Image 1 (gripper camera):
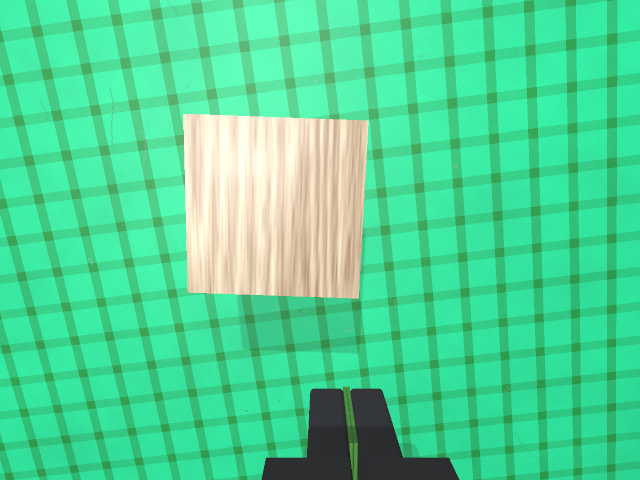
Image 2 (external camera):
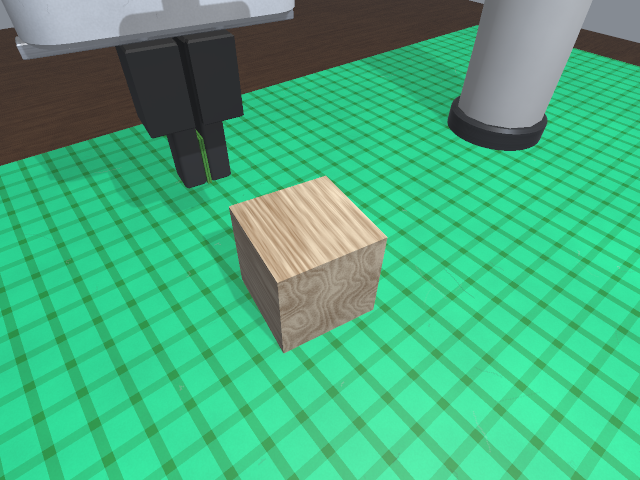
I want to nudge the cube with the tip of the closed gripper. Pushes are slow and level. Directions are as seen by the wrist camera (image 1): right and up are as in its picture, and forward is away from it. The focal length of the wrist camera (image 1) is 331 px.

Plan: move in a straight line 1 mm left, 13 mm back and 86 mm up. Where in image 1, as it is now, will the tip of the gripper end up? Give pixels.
(346, 190)

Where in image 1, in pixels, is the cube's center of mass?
(284, 205)

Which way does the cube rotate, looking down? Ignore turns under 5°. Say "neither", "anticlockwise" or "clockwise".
anticlockwise

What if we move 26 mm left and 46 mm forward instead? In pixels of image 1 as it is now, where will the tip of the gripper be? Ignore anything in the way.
(290, 365)

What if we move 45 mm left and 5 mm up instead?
(233, 396)

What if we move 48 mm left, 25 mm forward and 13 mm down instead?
(240, 409)

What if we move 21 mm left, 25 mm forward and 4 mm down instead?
(298, 390)

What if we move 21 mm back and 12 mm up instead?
(351, 404)
